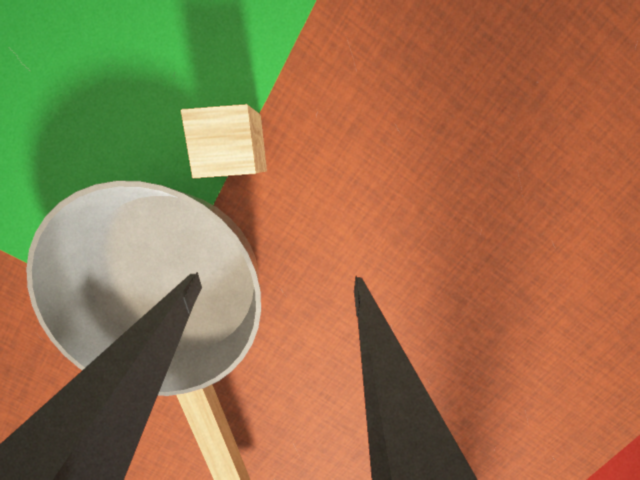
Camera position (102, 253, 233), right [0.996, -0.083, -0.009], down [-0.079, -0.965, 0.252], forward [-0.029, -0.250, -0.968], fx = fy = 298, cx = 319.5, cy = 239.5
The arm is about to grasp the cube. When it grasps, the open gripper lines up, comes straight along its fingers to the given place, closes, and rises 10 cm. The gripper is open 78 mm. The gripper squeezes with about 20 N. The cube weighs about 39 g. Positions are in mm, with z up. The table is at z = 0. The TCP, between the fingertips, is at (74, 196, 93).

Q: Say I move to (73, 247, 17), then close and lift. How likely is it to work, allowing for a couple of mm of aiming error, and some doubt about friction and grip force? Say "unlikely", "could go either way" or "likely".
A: unlikely

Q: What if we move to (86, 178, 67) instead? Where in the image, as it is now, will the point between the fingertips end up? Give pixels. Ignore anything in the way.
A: (306, 291)

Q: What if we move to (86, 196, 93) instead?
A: (300, 280)
